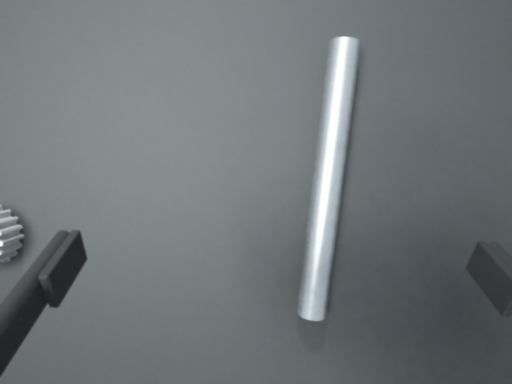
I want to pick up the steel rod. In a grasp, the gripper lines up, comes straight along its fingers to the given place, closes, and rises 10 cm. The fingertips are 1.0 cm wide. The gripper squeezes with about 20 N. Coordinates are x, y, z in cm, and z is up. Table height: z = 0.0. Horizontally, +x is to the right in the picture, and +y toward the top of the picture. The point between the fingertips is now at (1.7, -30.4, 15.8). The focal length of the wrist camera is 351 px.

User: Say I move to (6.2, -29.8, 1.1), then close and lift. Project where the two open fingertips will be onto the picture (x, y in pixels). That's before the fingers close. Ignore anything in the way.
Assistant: (251, 182) and (398, 187)

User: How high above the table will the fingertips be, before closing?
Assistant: 1.1 cm

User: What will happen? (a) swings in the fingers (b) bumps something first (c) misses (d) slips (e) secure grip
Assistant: e

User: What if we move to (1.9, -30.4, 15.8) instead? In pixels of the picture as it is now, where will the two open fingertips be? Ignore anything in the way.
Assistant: (93, 244) and (478, 254)

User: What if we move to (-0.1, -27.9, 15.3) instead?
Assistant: (21, 148) and (401, 162)
